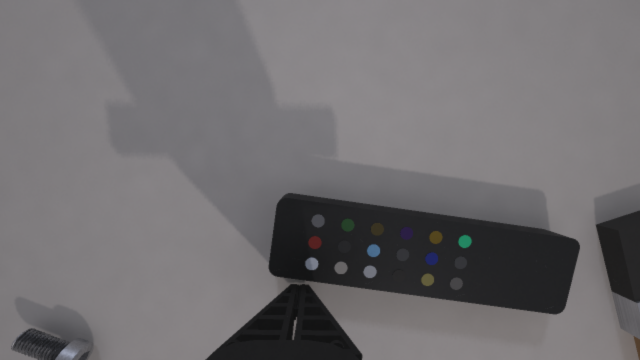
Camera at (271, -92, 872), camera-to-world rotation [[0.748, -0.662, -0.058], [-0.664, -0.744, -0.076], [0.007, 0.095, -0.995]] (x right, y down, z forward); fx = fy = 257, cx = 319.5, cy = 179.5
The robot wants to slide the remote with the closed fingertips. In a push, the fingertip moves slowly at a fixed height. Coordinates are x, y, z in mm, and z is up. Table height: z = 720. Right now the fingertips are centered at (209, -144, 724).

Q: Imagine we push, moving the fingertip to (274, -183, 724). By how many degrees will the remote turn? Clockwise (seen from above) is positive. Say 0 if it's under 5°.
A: 0

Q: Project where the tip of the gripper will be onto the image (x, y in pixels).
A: (423, 266)

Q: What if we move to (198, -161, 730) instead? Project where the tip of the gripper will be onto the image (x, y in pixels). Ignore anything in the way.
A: (303, 327)
